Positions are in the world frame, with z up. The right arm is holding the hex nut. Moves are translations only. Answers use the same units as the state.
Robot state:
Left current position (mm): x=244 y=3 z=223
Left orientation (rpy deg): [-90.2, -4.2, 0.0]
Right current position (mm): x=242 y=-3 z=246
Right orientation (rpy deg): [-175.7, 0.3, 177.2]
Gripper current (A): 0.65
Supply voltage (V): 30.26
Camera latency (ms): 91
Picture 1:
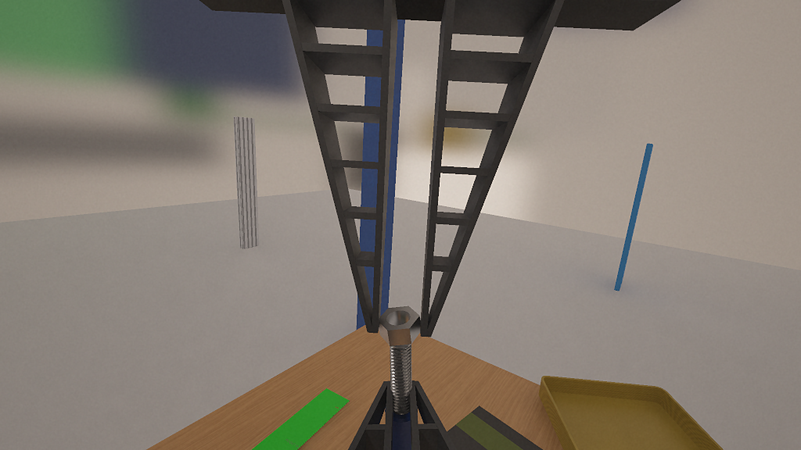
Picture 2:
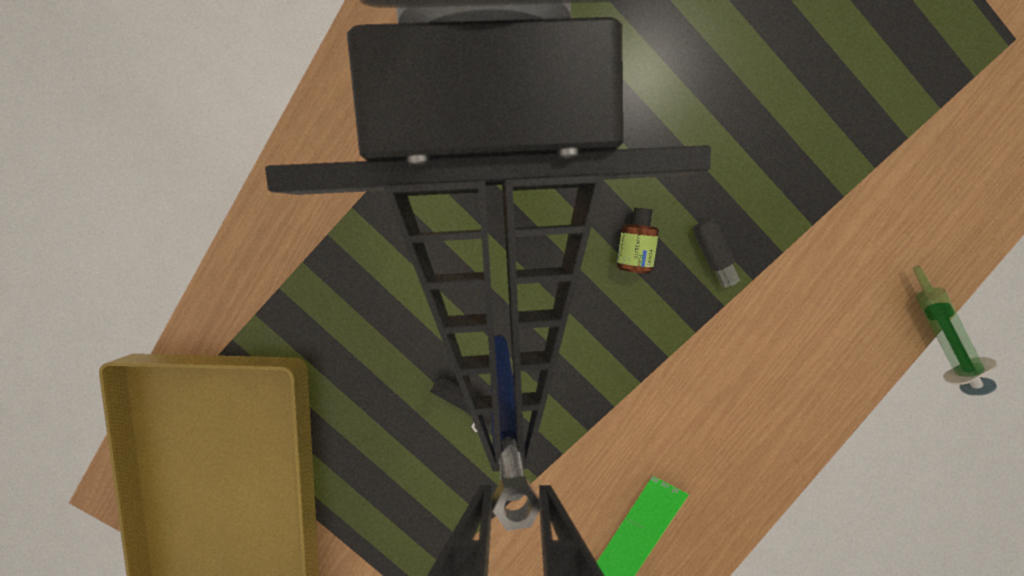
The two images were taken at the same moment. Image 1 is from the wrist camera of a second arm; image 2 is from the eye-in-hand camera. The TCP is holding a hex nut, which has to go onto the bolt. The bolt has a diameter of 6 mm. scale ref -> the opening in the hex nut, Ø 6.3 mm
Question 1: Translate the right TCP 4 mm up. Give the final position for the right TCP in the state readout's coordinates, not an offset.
x=242 y=-3 z=250
